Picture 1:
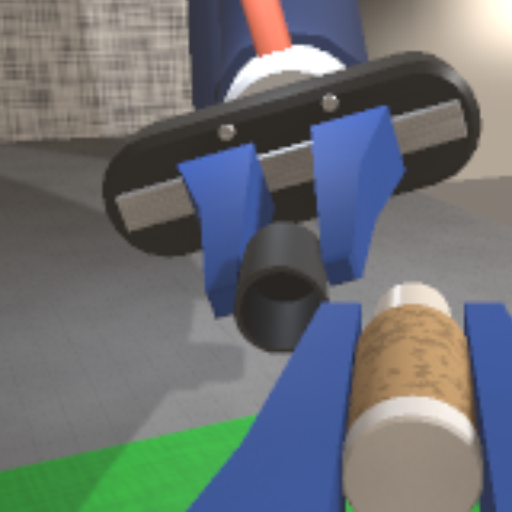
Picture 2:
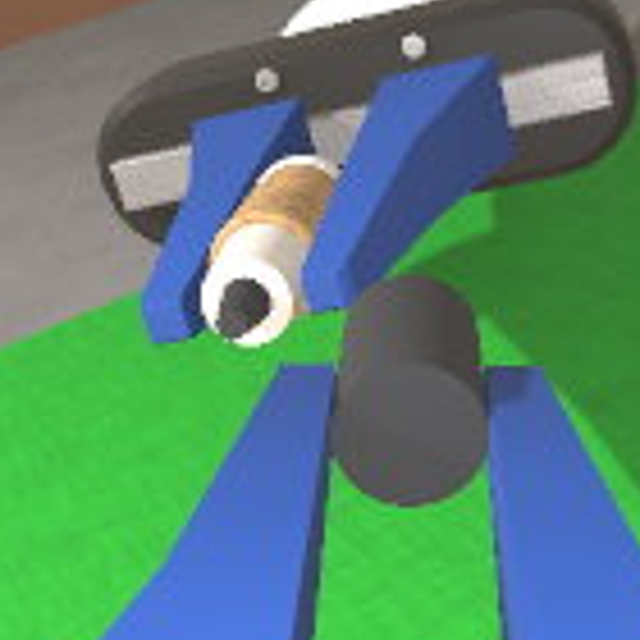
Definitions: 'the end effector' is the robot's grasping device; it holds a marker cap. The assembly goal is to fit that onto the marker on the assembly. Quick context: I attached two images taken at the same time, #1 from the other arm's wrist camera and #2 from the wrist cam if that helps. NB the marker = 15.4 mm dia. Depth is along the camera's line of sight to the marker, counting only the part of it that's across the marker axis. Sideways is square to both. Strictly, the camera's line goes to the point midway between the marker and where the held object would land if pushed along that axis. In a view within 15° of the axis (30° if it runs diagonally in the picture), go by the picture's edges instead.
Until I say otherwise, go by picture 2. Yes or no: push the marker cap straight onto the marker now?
No. Tilt the marker cap's back end 6° left, pivoting on its leading end. Move the marker cap 23.4 mm left and 12.2 mm to the far side. Then guide it straight on.

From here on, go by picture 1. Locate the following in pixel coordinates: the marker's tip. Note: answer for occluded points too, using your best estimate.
x=412, y=296

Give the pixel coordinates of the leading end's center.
x=281, y=311

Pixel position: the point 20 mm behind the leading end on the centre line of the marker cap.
x=284, y=277

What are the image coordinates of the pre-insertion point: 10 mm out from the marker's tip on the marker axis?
x=412, y=277

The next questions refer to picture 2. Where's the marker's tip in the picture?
x=231, y=325

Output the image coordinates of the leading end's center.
x=411, y=337

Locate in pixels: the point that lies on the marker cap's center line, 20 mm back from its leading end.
x=410, y=398

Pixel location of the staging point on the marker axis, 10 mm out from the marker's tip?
x=214, y=350

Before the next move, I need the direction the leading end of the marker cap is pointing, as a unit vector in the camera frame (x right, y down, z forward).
[-0.01, -0.43, 0.90]

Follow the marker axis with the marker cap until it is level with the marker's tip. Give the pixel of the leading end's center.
x=414, y=324

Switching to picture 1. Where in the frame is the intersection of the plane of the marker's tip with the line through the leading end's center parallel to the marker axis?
x=278, y=321

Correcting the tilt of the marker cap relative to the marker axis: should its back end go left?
No
